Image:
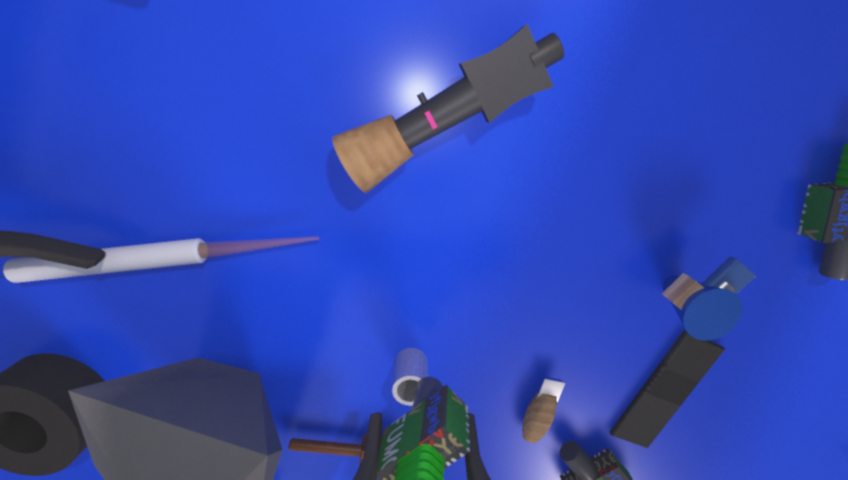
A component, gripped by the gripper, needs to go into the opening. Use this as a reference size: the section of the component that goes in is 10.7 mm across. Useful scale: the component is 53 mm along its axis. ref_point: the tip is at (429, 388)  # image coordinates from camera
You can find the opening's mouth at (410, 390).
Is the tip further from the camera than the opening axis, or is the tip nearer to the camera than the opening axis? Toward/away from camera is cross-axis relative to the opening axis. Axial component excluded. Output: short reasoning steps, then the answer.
Tip at (429, 388), opening at (410, 390)
Gap along the axis ≈ 5.5 mm
Pushed straight in, it lands at (429, 379)
Its miss has a component of 11.6 px nearer to the camera
Scale that way ≈ 2.06 px/mm
Offset = 11.6 / 2.06 = 5.6 mm
Final answer: Nearer

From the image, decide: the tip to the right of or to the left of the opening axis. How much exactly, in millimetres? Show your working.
Tip at (429, 388), opening at (410, 390)
Gap along the axis ≈ 5.5 mm
Pushed straight in, it lands at (429, 379)
Its miss has a component of 19.1 px to the right
Scale that way ≈ 2.49 px/mm
Offset = 19.1 / 2.49 = 7.7 mm
Final answer: Right, 7.7 mm

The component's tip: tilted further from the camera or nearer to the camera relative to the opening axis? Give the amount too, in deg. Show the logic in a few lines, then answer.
Tip at (429, 388)
30 mm back along its center line: (422, 445)
If it were straight, that would be at (432, 450)
The difference has a component of 4.6 px nearer to the camera
At about 2.43 px/mm, that's 4.6 / 2.43 = 1.9 mm
Its rear end leans asin(1.9 / 30) = 4° that way, so its tip points further from the camera
Final answer: Further, 4 degrees

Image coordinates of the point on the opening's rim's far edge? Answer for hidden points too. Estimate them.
(410, 401)

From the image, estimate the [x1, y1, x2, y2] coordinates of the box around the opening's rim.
[396, 379, 423, 401]

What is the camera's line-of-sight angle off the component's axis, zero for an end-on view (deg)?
35 degrees

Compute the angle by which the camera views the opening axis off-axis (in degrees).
39 degrees

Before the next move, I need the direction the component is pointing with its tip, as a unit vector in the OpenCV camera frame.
[0.08, -0.28, 0.96]

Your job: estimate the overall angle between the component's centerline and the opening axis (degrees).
7 degrees
